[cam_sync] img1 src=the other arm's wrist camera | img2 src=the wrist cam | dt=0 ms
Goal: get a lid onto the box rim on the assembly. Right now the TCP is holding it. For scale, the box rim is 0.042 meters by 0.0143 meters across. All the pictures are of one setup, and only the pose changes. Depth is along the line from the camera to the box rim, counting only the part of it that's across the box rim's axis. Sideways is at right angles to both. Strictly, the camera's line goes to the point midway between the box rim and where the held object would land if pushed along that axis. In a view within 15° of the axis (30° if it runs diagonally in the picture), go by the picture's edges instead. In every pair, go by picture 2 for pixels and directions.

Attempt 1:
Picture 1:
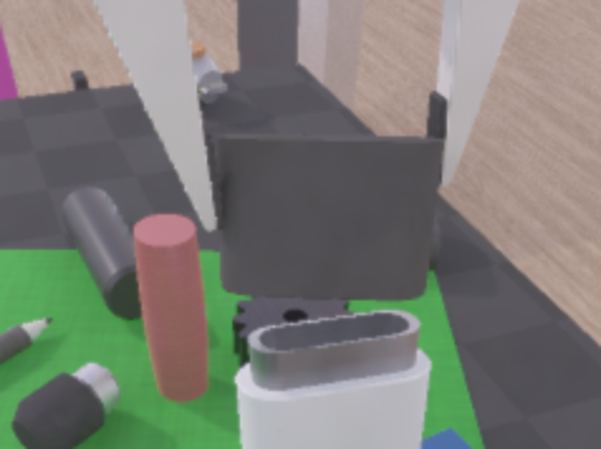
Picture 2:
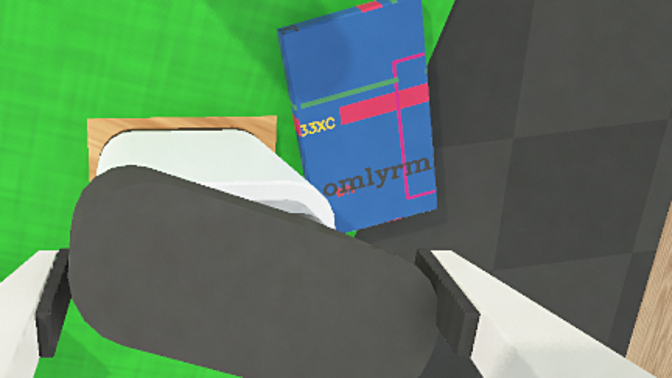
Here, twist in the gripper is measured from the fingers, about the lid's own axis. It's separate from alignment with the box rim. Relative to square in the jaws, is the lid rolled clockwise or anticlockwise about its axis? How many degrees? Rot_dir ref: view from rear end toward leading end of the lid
Clockwise, 18.2°
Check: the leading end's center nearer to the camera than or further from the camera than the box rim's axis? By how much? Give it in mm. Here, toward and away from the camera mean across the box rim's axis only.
Nearer, 4.0 mm
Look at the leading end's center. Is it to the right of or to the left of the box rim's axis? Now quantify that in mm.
Left, 0.8 mm

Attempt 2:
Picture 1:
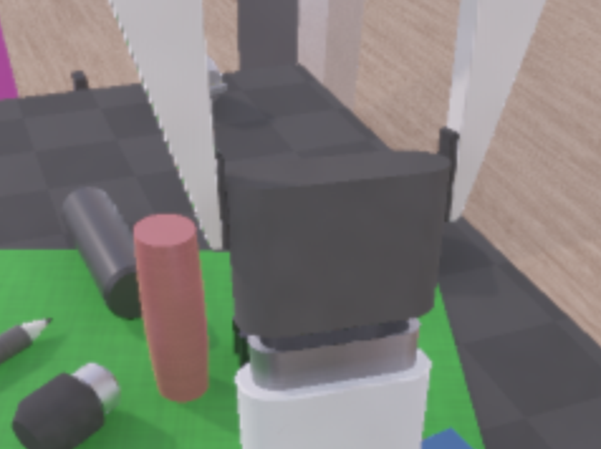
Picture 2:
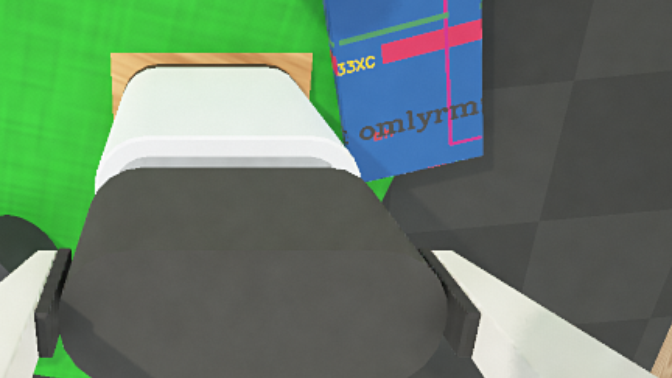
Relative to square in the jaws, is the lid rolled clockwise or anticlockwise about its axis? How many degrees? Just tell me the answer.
0.0°
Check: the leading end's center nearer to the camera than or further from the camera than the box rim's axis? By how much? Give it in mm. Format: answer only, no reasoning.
Nearer, 0.1 mm

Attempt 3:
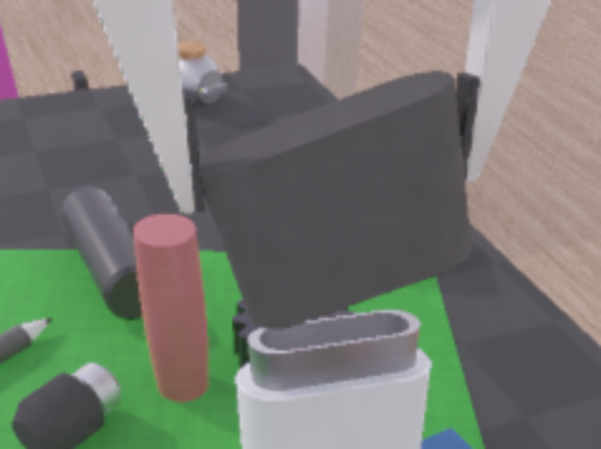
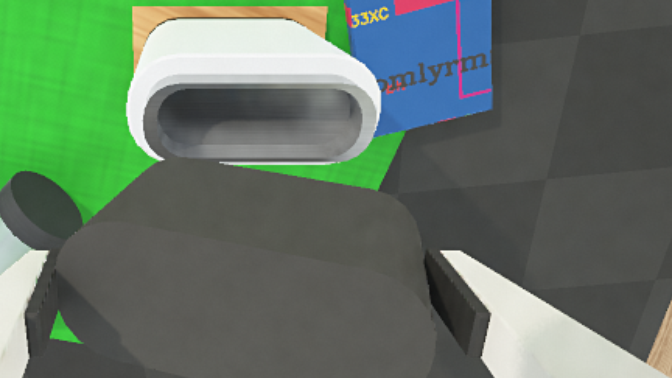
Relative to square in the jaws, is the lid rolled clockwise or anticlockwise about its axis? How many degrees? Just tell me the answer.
Clockwise, 5.6°
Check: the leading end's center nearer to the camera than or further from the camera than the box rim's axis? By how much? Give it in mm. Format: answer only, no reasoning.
Further, 12.6 mm
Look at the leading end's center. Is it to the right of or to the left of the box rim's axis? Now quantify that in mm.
Left, 5.0 mm

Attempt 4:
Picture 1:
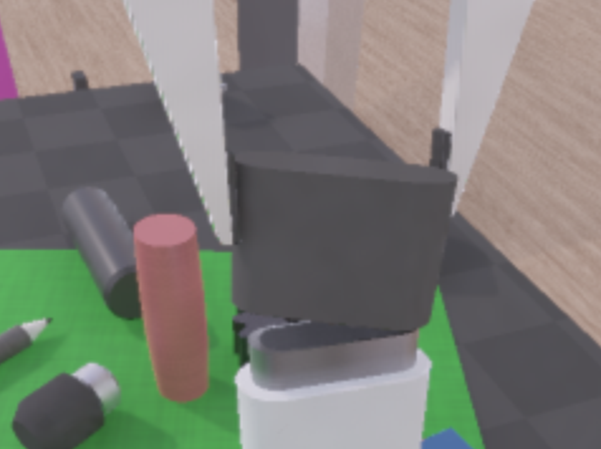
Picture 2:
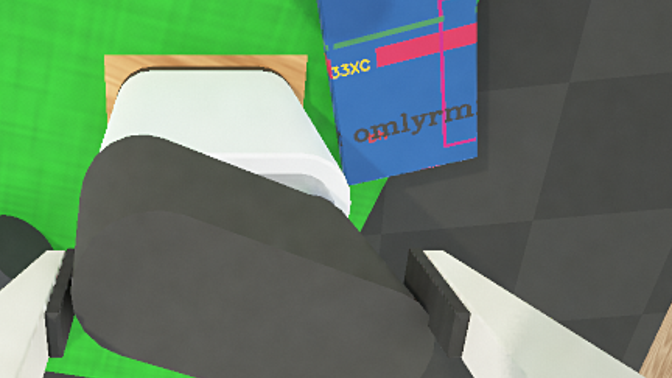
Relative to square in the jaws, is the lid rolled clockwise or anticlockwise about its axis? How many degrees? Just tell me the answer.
Clockwise, 23.2°
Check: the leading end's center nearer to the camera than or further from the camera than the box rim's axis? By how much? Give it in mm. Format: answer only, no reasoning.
Nearer, 3.6 mm

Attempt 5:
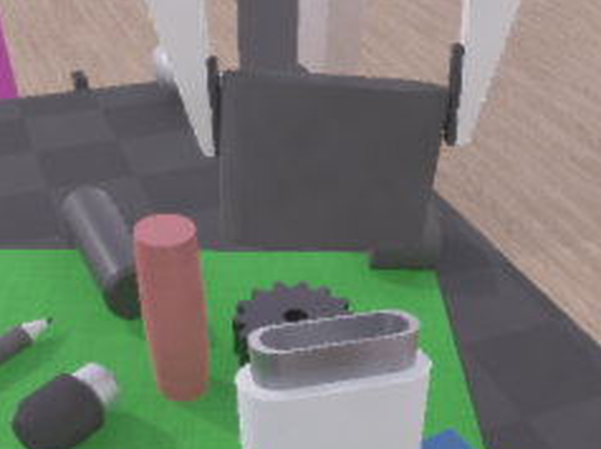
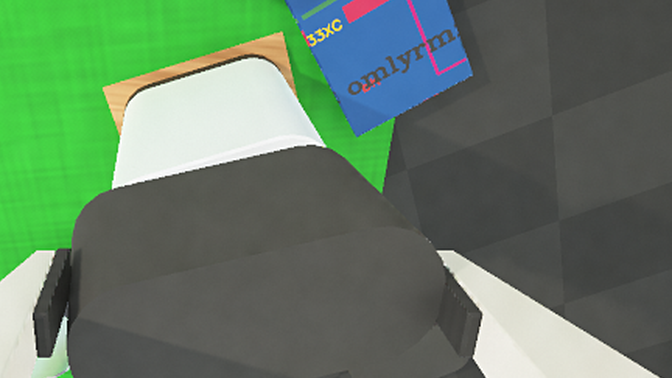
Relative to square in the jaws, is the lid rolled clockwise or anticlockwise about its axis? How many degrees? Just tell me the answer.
Anticlockwise, 11.2°
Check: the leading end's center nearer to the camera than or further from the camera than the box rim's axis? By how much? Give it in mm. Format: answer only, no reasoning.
Nearer, 10.6 mm
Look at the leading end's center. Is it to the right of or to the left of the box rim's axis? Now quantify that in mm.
Left, 1.4 mm

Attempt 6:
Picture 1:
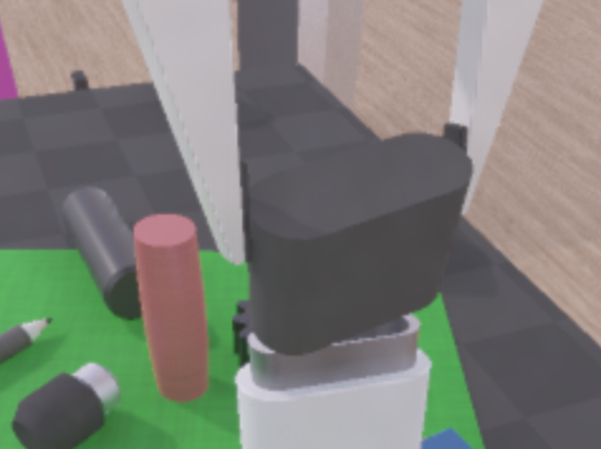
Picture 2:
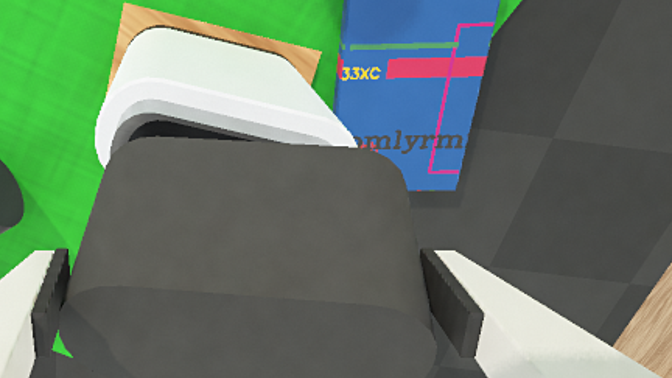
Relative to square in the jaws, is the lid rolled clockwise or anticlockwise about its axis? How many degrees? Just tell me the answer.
Anticlockwise, 1.2°
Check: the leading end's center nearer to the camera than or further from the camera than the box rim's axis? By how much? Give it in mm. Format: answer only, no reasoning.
Further, 1.4 mm
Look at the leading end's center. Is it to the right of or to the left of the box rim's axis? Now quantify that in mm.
Right, 2.2 mm
